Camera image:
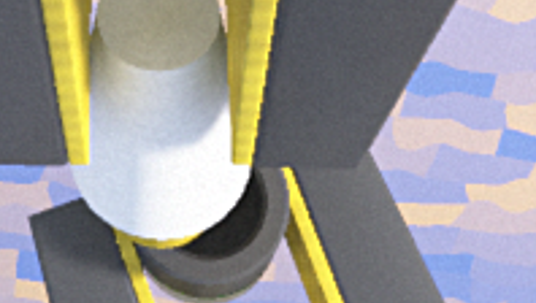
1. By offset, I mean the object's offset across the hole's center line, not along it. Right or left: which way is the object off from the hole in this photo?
It's off to the left.

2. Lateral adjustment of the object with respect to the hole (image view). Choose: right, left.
Right

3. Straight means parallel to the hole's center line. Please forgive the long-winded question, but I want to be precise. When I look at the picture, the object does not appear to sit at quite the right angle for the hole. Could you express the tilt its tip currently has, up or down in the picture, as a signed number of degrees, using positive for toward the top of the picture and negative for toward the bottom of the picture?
-9°
